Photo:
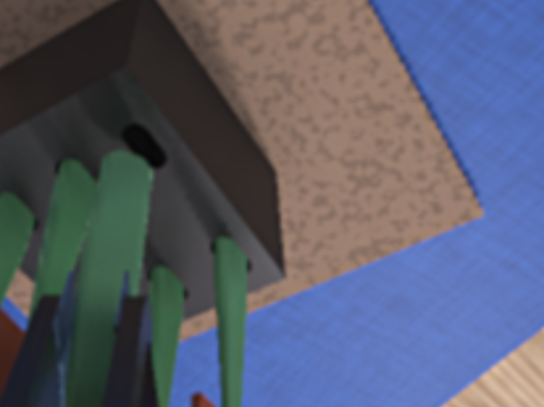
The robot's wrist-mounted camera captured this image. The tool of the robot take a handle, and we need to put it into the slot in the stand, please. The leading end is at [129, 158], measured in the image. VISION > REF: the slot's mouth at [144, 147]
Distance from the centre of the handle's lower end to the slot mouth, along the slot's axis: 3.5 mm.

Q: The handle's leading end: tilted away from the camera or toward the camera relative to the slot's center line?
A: Away

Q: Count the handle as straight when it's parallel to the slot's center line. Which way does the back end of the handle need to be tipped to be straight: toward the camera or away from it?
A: The back end needs to be tipped away from the camera.

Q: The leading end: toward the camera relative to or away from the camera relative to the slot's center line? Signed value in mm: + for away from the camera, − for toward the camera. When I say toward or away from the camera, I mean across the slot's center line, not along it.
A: 2

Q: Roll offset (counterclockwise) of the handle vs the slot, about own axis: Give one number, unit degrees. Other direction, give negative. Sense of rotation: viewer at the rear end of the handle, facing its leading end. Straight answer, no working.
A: 34

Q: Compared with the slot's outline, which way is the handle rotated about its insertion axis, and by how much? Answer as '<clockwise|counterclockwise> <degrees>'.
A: counterclockwise 34

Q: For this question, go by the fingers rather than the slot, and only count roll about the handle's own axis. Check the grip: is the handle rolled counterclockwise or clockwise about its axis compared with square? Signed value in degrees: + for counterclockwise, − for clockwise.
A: -25

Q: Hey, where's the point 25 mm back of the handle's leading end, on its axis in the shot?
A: [119, 216]

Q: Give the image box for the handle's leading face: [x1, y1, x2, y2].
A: [114, 150, 143, 166]

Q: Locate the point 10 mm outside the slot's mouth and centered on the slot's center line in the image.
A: [141, 169]

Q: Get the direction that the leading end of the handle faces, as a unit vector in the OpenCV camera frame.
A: [0.01, -0.49, 0.87]

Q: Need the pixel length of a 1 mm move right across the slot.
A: 3.9

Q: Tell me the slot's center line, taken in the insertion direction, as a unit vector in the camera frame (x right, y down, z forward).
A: [0.03, -0.54, 0.84]

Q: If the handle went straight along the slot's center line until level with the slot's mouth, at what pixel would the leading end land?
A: [130, 150]

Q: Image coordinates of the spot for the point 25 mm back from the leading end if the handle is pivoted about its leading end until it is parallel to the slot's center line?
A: [117, 220]

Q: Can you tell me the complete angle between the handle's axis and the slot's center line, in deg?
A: 3
